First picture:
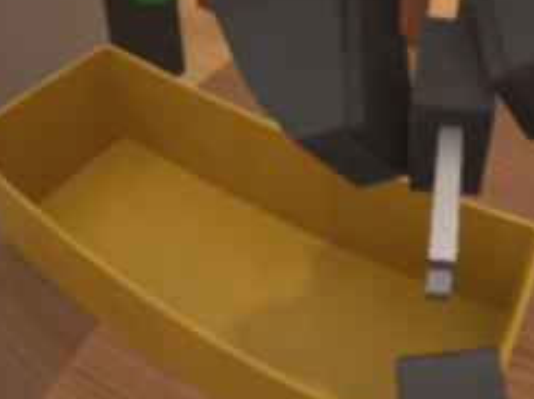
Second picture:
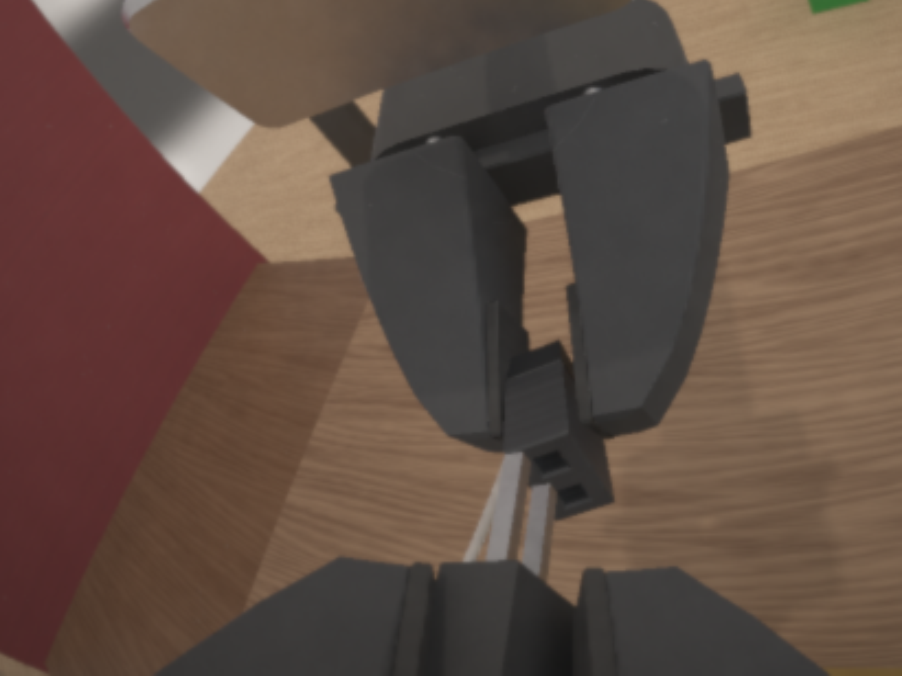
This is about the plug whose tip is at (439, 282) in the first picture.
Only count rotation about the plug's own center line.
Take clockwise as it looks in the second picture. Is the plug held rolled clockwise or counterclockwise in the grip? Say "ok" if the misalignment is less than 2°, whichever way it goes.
Counterclockwise
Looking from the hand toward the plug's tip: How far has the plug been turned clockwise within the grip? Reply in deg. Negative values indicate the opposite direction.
-27
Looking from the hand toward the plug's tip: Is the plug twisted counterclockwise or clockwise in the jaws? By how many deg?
Counterclockwise, 27°
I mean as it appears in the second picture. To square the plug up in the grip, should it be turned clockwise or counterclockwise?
Clockwise
